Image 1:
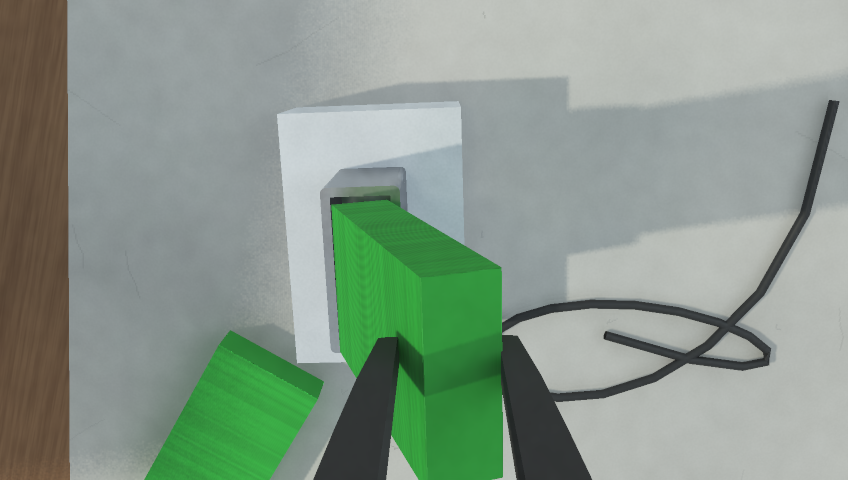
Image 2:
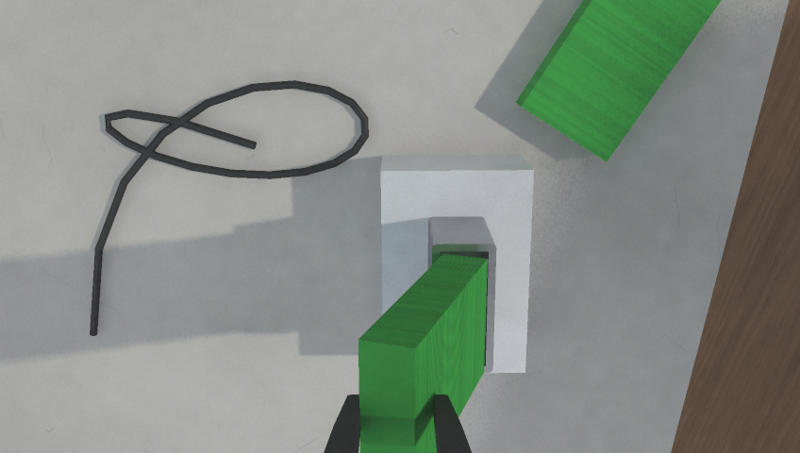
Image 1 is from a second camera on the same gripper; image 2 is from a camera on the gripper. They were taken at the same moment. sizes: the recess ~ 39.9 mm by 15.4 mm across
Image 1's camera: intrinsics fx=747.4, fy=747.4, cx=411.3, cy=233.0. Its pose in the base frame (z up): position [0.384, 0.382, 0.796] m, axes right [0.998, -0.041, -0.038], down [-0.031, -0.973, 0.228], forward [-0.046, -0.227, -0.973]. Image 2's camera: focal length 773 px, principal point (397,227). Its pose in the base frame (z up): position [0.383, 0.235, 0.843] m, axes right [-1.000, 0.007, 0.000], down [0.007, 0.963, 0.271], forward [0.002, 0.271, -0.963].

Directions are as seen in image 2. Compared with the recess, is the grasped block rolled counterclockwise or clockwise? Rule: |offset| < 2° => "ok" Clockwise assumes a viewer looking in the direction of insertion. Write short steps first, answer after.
Across its tip, its midline runs from (442,310) to (485,316)
Matched to the recess, that would run from (442,311) to (485,316)
So it's rolled about 0°
Final answer: ok

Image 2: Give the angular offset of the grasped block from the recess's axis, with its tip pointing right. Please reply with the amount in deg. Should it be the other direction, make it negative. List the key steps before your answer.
Tip at (464,313)
50 mm back along its center line: (413,382)
If it were straight, that would be at (480,387)
The difference has a component of 64.2 px left
At about 3.85 px/mm, that's 64.2 / 3.85 = 16.7 mm
Its rear end leans asin(16.7 / 50) = 20° that way, so its tip points right
Final answer: 20

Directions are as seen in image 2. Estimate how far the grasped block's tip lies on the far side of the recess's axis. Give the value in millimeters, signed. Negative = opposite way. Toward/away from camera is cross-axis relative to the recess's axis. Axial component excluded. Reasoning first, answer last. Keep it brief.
Image 2: tip at (464,313), recess at (463,310)
Image 1: tip at (363,276), recess at (364,271)
Let g be the gap along the axis, d the offset away from image 2's camera, and s the offset to the right in image 2
s ≈ 0.0 mm
In image 2 it looks 1.2 mm out along the axis: 0.38 g + 0.93 d = 1.2
In image 1 it looks 1.2 mm out along the axis: 0.29 g - 0.79 d + 0.54 s = 1.2
Solving: g = 3.6 mm, d = -0.2 mm
Final answer: -0.2
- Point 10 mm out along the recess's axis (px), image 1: (360,283)
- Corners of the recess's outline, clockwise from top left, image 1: (329,197), (390,195), (397,343), (339,344)
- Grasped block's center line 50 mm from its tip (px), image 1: (426,343)
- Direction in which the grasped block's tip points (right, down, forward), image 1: [-0.30, -0.20, 0.93]
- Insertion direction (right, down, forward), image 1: [0.04, -0.23, 0.97]
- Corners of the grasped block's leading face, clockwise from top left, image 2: (443,253), (487,258), (484,372), (441,365)
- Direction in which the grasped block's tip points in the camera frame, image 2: [0.34, -0.26, 0.90]
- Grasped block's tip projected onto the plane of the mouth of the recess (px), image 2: (463,309)
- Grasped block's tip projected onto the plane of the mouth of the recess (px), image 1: (364,272)

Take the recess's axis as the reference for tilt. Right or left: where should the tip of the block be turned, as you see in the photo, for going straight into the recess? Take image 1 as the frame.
right

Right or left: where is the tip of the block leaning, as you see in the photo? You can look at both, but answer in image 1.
left

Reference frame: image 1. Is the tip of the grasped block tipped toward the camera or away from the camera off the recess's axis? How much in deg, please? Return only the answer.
Away, 8°

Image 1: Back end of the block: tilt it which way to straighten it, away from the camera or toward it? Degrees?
Away from the camera, 8°
